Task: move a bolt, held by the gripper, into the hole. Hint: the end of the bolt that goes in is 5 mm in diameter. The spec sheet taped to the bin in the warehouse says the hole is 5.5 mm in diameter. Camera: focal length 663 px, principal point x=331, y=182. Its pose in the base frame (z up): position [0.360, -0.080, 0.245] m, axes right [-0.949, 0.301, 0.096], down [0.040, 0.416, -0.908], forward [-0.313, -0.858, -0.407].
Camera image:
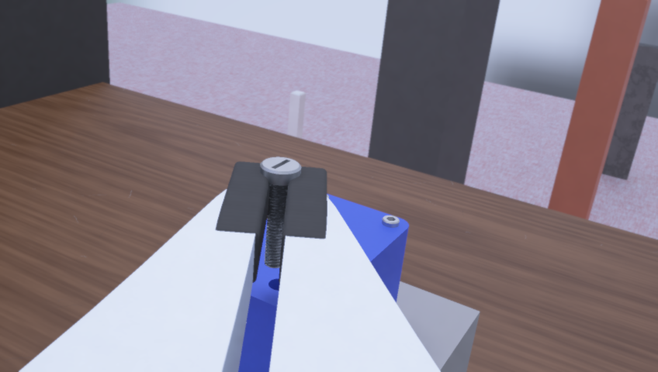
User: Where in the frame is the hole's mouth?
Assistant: x=279, y=284
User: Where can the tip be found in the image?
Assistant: x=274, y=263
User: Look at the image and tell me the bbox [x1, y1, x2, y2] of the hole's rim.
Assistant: [268, 278, 290, 290]
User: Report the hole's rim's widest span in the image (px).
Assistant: 22 px
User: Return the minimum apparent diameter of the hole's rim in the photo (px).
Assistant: 12 px
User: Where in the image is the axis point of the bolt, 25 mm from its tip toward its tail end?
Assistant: x=280, y=170
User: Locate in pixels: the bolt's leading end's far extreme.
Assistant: x=274, y=258
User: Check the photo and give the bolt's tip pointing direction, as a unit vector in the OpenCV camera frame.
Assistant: [-0.09, 0.91, 0.40]
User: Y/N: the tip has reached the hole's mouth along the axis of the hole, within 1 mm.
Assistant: No
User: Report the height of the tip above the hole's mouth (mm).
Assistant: 7.4 mm
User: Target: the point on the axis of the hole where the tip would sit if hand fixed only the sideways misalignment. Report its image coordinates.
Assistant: x=281, y=259
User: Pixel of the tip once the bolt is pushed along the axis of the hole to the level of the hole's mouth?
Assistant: x=272, y=288
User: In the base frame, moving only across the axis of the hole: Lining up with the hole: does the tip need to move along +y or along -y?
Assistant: -y
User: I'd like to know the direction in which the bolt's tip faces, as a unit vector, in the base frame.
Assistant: [0.00, 0.00, -1.00]
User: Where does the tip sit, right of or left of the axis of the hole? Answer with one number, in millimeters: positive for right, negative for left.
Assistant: -1.7
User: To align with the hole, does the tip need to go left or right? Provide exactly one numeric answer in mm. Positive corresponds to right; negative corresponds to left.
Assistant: 1.7
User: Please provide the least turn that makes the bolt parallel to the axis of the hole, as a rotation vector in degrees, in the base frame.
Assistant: [0, 0, 0]
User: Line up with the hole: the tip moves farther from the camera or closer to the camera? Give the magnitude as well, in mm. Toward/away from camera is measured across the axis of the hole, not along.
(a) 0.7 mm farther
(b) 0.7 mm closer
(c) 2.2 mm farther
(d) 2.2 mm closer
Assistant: c
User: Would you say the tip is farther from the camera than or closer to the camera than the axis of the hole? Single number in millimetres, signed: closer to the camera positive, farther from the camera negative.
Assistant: 2.2
